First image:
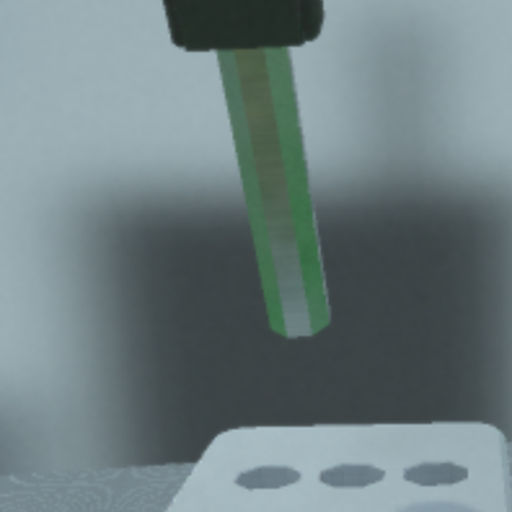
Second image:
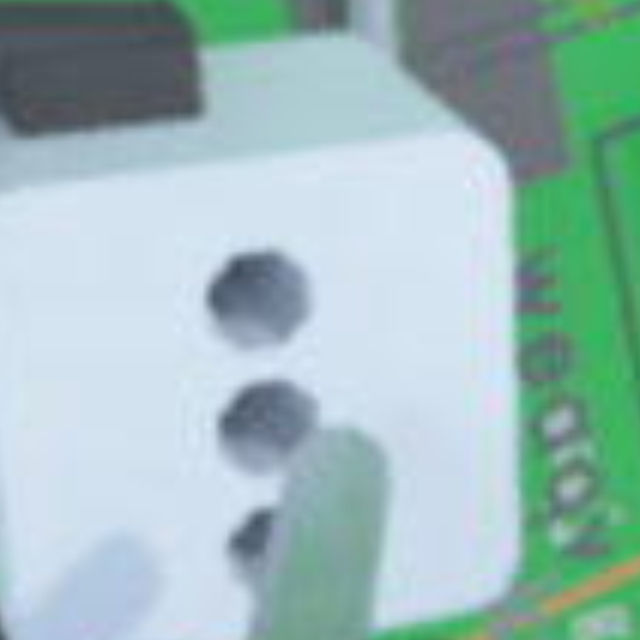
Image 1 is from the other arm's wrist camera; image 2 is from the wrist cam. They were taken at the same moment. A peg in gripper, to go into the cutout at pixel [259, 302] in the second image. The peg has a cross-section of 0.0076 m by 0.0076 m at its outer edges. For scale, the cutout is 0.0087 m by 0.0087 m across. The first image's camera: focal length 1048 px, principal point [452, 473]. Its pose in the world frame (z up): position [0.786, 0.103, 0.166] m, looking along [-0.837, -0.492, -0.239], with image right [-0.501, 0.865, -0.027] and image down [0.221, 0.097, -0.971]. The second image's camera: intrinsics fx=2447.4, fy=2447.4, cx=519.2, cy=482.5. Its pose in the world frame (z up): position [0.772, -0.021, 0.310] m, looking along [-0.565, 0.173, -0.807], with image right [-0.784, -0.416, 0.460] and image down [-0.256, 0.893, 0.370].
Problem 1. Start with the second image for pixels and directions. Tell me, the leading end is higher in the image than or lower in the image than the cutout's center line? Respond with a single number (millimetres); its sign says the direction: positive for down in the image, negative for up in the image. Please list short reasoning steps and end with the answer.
Leading end at [339, 472], cutout at [259, 302]
Gap along the axis ≈ 21.7 mm
Pushed straight in, it lands at [266, 370]
Its miss has a component of 68.6 px down in the image
Scale that way ≈ 11.22 px/mm
Offset = 68.6 / 11.22 = 6.1 mm
Answer: 6.1
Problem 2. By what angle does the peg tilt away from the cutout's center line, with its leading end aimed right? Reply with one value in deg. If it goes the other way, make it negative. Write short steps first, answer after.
Leading end at [339, 472]
20 mm back along its center line: [317, 590]
If it were straight, that would be at [420, 585]
The difference has a component of 99.0 px left
At about 14.09 px/mm, that's 99.0 / 14.09 = 7.0 mm
Its back end leans asin(7.0 / 20) = 20° that way, so its leading end points right
Answer: 20
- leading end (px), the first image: [300, 320]
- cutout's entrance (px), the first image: [268, 476]
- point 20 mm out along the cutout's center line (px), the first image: [254, 334]
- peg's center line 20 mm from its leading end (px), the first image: [275, 177]
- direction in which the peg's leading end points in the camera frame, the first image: [0.05, 0.75, 0.66]
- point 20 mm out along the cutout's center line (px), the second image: [326, 390]
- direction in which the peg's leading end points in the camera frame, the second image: [0.01, -0.41, 0.91]
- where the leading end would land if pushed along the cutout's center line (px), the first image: [313, 475]
